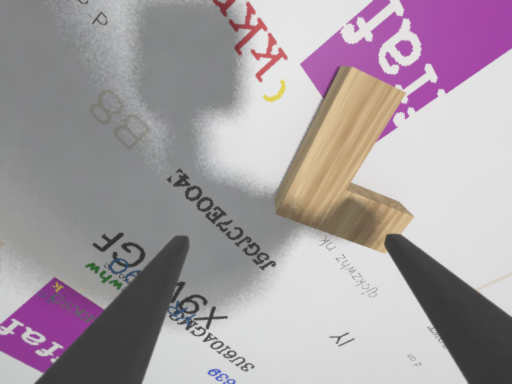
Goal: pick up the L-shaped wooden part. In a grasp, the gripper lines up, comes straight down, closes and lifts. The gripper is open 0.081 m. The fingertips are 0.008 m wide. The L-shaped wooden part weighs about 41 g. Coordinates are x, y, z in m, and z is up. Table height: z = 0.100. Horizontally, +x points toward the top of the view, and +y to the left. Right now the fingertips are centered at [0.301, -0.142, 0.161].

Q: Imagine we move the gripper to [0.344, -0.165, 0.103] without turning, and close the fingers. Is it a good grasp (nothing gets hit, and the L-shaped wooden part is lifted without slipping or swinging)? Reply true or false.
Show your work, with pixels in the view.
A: Open fingertips: [249, 111] and [401, 108]
Their height above the table: 0.003 m
Way in: clear.
The fingers overlap it by 0.015 m from their tips.
Width at the pads: 0.031 m
Once gripped, the pads press on it about 10° from head-on.
Weight: about 41 g
Center of mass: [341, 177], 0.037 m horizontally from the middle of where it's gripped
The pads can hold that.
Answer: true

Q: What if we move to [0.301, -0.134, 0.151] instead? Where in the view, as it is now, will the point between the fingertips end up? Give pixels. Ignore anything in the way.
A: [266, 227]

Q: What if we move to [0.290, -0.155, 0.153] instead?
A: [312, 250]
